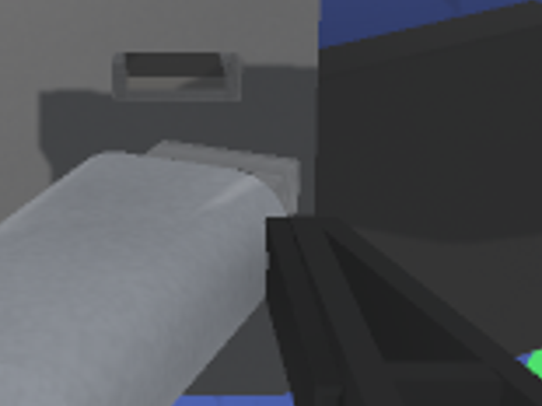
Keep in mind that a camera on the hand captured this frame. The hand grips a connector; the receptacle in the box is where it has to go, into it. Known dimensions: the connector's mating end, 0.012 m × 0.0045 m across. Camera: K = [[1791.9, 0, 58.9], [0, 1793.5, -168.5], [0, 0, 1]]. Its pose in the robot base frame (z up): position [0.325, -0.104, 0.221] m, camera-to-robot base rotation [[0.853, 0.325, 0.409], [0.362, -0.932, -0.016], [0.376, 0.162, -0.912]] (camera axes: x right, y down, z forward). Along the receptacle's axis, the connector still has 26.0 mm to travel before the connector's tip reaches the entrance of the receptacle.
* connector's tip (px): (229, 175)
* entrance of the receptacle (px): (177, 76)
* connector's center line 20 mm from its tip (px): (139, 257)
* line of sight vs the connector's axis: 26°
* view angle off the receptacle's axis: 18°
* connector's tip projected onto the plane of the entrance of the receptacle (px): (204, 77)
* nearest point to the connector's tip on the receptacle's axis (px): (197, 174)
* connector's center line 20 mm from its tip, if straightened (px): (255, 276)
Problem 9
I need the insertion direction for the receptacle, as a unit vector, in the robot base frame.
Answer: [0.35, 0.15, -0.93]
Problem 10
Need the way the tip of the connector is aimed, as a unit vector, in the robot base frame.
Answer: [0.68, 0.25, -0.69]
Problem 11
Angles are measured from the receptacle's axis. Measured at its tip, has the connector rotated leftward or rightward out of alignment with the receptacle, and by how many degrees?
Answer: Rightward, 23°
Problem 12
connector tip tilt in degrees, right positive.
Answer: 23
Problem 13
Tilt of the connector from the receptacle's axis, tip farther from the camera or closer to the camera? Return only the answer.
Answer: farther
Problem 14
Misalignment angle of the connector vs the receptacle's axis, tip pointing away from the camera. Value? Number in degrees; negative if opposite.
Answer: 8
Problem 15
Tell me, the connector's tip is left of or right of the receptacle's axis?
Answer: right
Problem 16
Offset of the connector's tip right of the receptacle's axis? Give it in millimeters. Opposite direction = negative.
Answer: 2.5
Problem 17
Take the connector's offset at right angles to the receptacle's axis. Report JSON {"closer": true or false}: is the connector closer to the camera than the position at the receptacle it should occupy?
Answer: {"closer": false}
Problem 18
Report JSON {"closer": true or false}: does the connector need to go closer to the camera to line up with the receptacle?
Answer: {"closer": true}
